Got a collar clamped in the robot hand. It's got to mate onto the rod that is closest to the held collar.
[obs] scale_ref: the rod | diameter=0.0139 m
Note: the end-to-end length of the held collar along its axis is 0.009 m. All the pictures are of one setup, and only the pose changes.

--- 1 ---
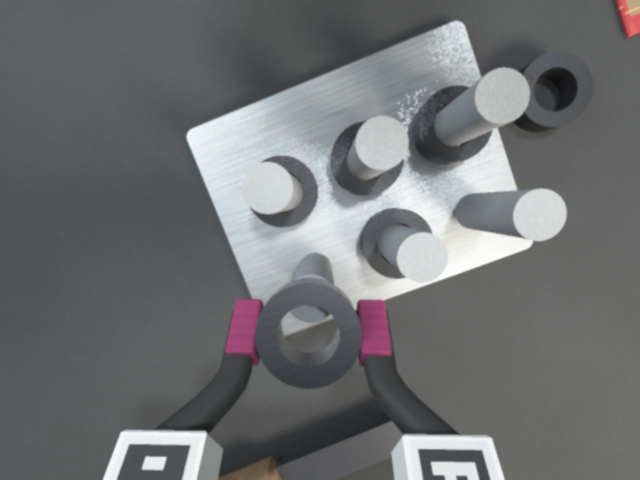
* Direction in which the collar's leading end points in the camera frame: [0.01, -0.02, 1.00]
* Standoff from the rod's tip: 3.0 mm

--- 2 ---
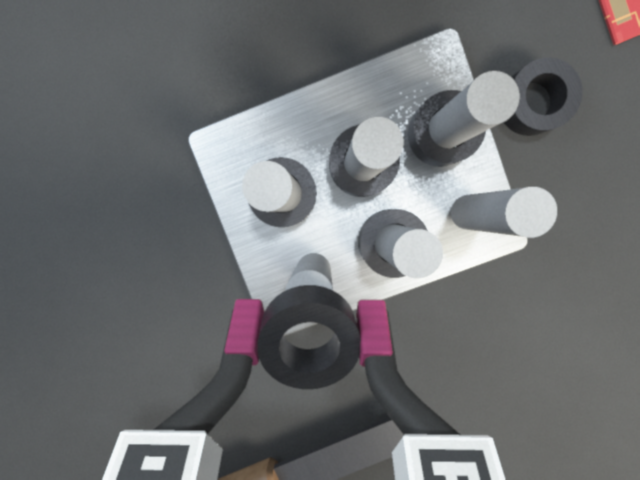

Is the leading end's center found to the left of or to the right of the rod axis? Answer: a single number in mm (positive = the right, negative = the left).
+1.4
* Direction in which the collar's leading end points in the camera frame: [-0.04, -0.33, 0.94]

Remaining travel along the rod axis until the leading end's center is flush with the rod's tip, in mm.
Unclear from nearly end-on: roughly 0 to 9 mm. A look from the side would settle it.
